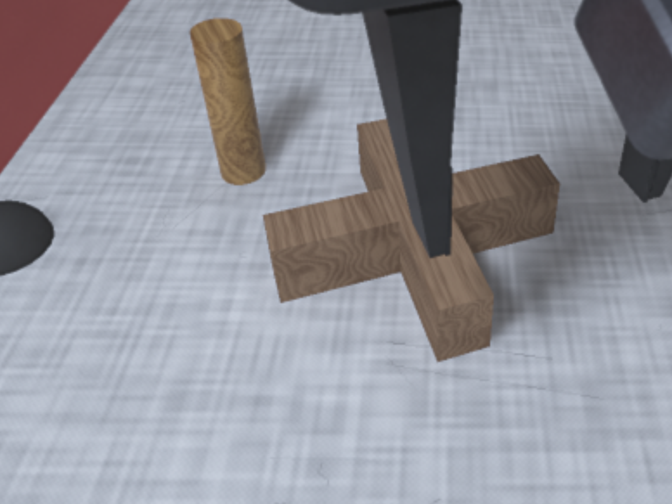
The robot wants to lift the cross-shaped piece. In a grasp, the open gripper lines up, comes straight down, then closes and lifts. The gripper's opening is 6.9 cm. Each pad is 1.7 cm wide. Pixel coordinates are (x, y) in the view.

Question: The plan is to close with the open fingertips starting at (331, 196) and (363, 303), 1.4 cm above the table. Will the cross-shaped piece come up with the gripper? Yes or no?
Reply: Yes
